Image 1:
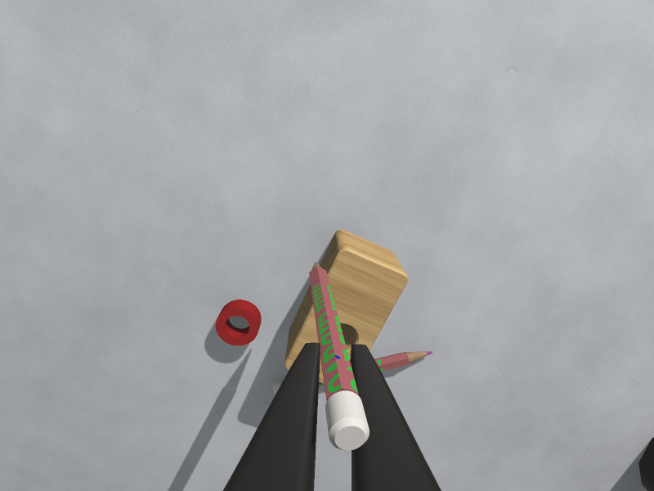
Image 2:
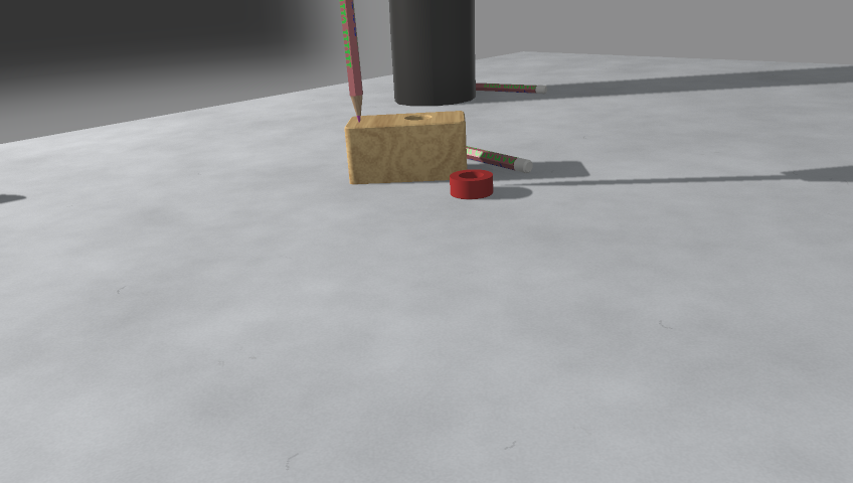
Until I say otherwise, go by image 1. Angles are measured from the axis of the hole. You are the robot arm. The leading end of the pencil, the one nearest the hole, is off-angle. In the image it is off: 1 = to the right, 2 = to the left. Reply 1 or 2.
2
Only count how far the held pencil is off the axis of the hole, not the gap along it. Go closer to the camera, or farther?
Farther.
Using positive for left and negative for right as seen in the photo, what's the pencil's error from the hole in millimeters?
+9 mm
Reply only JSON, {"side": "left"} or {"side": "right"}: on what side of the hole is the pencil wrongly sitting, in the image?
{"side": "left"}
